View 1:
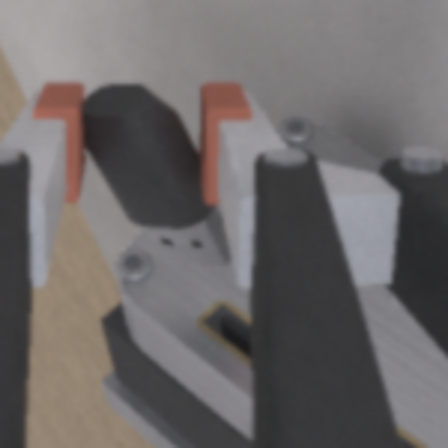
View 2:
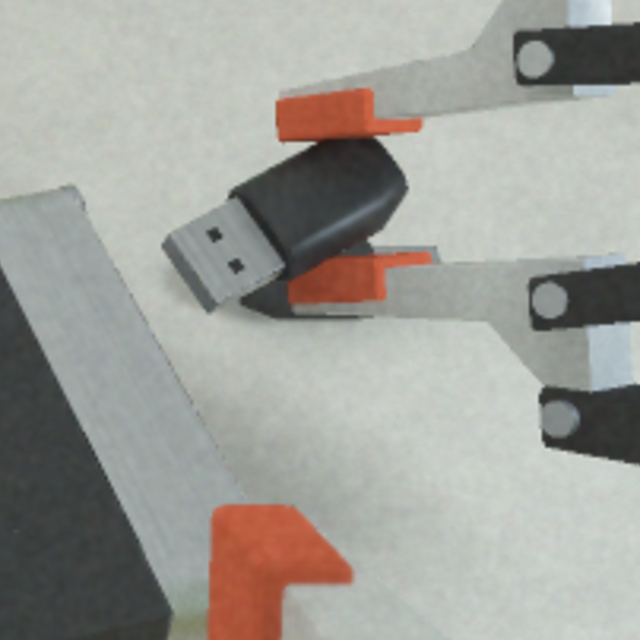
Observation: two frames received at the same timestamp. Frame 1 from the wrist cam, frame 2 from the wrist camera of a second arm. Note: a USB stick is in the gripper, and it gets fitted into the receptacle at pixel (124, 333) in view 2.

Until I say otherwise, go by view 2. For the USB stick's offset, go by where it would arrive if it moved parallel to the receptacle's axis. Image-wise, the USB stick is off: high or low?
High
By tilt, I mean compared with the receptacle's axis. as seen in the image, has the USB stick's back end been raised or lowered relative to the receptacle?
it's been raised.
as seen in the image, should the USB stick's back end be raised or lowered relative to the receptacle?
it should be lowered.
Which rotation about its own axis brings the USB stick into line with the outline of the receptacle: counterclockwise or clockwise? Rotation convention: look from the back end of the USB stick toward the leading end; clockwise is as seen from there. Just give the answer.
Clockwise
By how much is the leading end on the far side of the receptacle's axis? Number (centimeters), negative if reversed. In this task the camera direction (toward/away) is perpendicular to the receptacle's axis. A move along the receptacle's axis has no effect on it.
0.7
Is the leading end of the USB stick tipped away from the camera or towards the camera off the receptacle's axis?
Towards
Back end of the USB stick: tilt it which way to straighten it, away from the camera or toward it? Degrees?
Toward the camera, 3.4°
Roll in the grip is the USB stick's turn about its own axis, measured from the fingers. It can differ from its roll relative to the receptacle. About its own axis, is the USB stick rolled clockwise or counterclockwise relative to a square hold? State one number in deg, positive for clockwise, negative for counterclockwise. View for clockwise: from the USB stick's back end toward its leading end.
24.0
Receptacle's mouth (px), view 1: (239, 333)
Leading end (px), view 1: (199, 254)
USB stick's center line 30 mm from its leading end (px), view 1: (126, 121)
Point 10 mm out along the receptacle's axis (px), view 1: (236, 300)
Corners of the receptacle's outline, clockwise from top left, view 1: (201, 322), (222, 303), (277, 345), (256, 364)
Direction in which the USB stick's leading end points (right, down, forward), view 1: [0.39, 0.78, 0.50]
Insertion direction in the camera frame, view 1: [0.13, 0.78, 0.61]
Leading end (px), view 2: (187, 275)
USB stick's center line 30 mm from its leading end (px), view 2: (360, 180)
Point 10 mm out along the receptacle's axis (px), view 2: (194, 318)
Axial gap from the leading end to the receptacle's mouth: 1.3 cm
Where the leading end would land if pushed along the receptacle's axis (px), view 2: (98, 293)
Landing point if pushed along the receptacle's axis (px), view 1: (204, 299)
